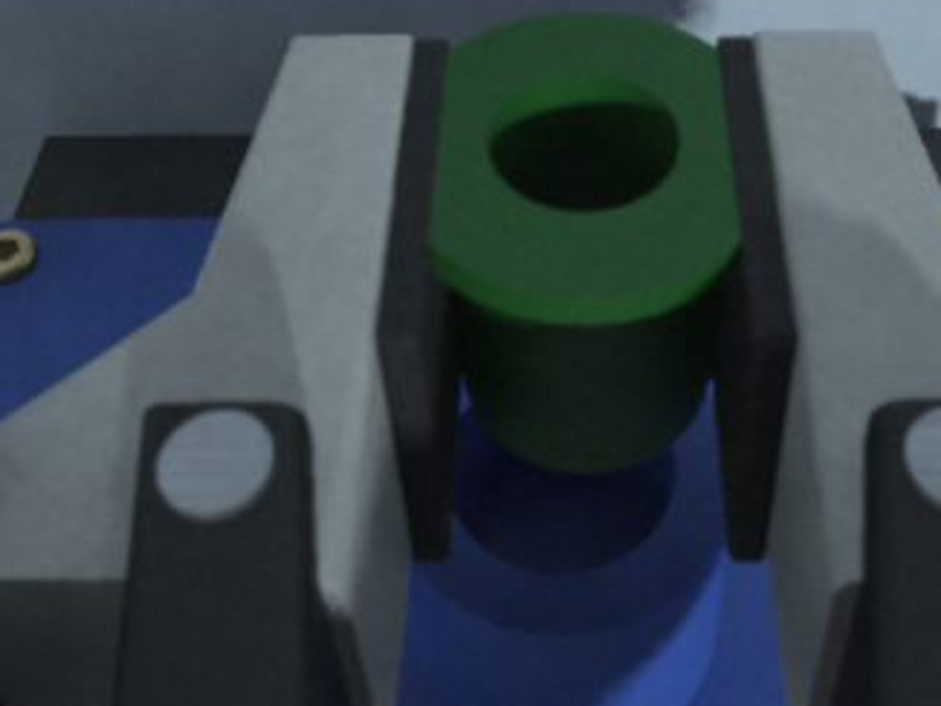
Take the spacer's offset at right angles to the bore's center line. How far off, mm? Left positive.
-2 mm

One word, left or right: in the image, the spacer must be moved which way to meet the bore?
left
